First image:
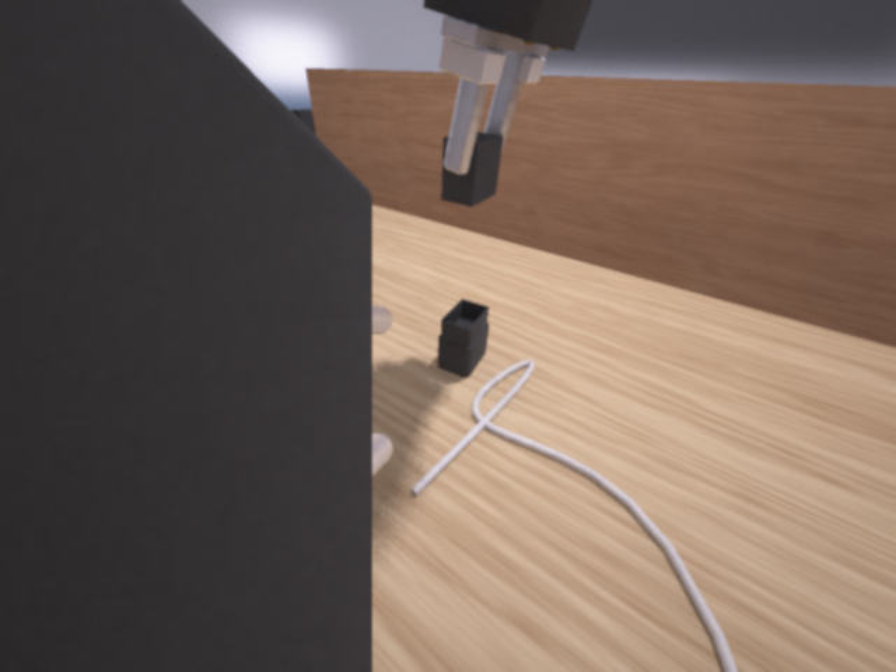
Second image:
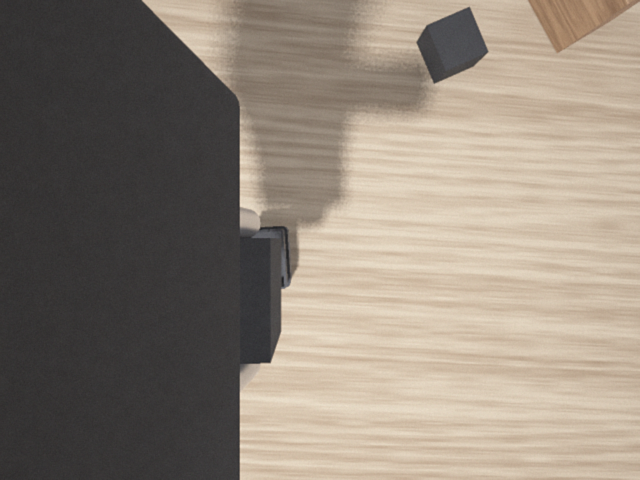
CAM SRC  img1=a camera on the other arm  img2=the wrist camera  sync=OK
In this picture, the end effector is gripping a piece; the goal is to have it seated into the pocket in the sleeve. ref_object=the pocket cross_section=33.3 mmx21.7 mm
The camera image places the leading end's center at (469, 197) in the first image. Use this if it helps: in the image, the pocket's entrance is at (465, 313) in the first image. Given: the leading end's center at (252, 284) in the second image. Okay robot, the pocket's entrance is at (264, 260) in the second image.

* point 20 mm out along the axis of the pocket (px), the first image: (467, 289)
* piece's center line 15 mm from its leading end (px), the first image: (471, 171)
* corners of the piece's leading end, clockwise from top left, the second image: (222, 238), (281, 238), (281, 330), (222, 330)
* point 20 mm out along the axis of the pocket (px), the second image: (260, 263)
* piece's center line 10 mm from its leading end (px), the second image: (246, 288)
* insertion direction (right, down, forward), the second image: [-0.05, -0.03, 1.00]
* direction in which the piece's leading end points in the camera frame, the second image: [-0.02, 0.00, 1.00]
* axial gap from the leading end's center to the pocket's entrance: 83.1 mm
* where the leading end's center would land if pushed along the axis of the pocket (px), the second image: (272, 262)
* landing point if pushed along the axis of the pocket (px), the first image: (461, 310)
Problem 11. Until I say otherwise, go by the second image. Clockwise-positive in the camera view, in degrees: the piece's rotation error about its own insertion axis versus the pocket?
4°
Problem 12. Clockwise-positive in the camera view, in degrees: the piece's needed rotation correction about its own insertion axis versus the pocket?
-4°
